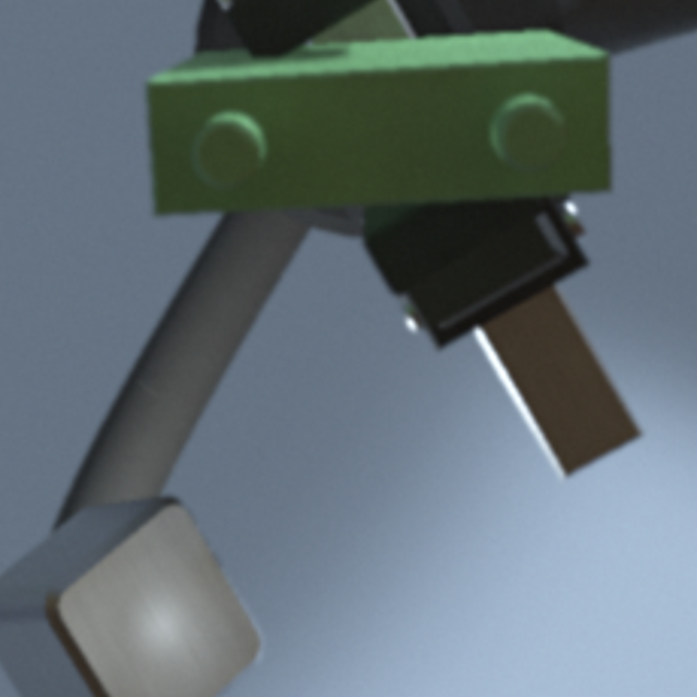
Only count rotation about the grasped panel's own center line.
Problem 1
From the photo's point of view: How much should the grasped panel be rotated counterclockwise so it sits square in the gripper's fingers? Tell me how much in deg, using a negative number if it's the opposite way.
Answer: +28
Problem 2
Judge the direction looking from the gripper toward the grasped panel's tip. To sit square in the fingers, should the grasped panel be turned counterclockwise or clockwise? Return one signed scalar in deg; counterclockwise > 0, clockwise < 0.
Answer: -28
